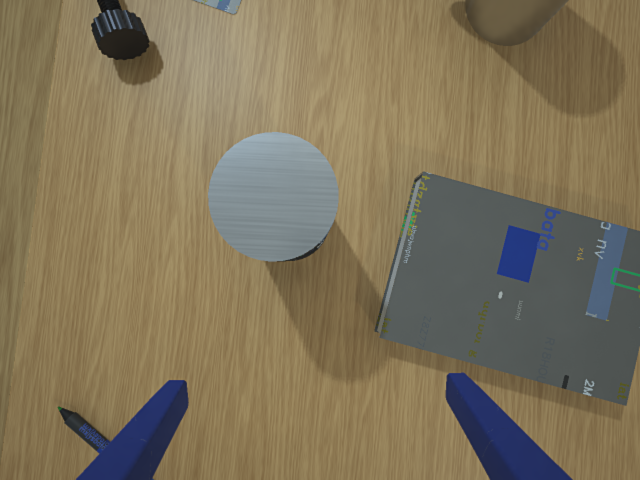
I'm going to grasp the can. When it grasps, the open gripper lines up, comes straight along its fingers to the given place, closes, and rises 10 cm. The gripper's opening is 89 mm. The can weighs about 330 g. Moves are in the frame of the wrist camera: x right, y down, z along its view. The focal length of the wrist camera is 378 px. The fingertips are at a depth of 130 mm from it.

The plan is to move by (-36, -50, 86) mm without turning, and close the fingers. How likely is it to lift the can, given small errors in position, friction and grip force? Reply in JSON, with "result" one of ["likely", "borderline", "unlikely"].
{"result": "borderline"}
